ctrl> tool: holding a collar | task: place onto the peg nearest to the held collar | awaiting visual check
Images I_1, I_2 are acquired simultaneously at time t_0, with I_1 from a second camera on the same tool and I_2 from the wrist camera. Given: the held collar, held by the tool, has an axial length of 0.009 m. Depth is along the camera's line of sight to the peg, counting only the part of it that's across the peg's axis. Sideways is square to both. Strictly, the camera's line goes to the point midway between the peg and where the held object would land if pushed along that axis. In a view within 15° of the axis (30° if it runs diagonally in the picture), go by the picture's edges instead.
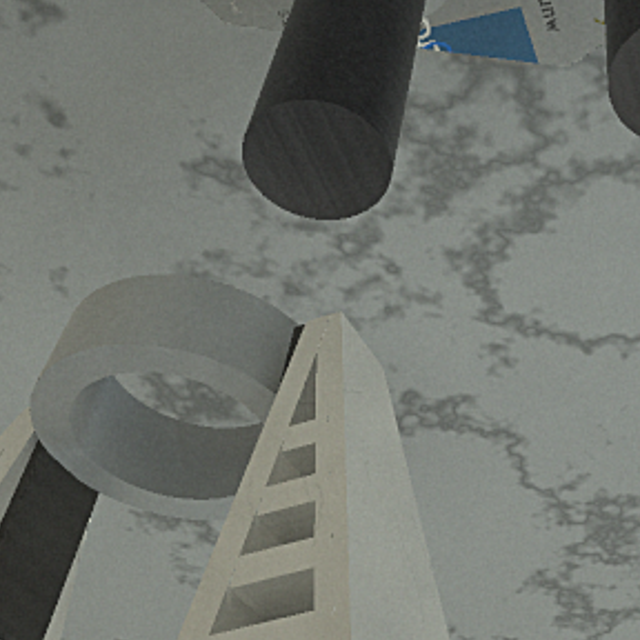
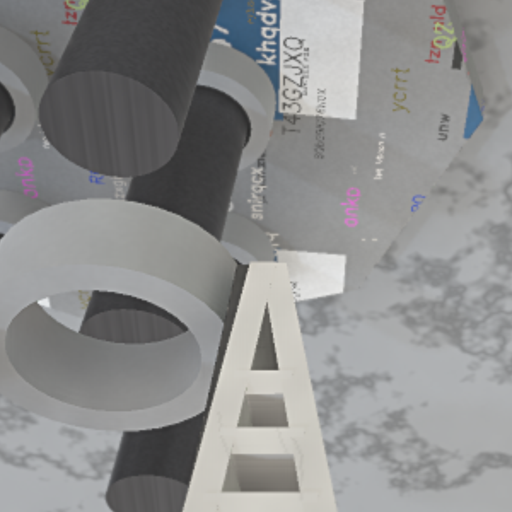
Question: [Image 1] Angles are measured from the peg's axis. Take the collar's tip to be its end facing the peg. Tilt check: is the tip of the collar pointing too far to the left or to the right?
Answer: right
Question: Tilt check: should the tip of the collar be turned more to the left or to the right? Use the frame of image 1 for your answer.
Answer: left
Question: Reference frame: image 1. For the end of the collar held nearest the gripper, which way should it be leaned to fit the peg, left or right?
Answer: right
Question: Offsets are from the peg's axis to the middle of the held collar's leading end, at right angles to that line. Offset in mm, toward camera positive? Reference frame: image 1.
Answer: -6.4 mm
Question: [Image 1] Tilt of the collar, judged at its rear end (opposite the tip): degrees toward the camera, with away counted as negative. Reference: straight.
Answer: -2.1°
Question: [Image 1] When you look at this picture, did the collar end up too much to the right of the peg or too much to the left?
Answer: left
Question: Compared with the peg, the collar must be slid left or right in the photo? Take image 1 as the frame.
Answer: Right
